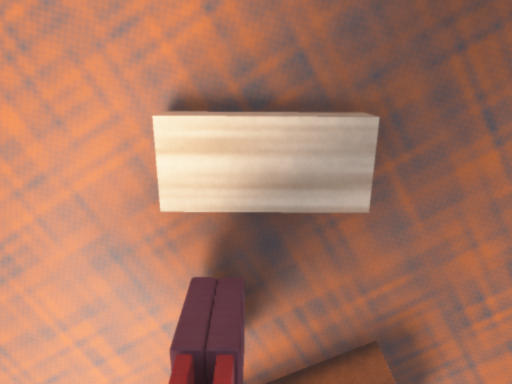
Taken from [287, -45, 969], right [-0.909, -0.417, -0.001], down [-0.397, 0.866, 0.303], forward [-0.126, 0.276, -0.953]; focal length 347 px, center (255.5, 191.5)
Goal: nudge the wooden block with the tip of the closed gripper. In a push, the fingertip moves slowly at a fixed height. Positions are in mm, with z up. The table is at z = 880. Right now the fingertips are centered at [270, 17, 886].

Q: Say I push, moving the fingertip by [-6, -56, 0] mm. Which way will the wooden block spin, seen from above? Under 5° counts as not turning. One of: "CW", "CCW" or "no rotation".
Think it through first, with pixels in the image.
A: The push goes from [218, 314] to [333, 144].
In the image, it goes mostly up.
The center of mass is at [264, 160].
The push's line passes right of the center of mass.
Pushing up, right of the center of mass, turns it counterclockwise.
Answer: CCW
